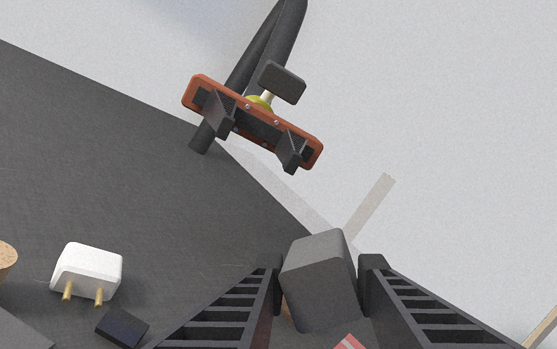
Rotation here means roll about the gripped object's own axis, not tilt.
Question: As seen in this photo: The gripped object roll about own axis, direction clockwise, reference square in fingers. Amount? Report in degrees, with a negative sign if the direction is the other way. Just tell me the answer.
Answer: -19
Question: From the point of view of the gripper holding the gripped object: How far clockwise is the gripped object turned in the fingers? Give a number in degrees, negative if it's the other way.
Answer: -19
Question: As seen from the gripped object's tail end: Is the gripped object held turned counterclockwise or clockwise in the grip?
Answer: Counterclockwise
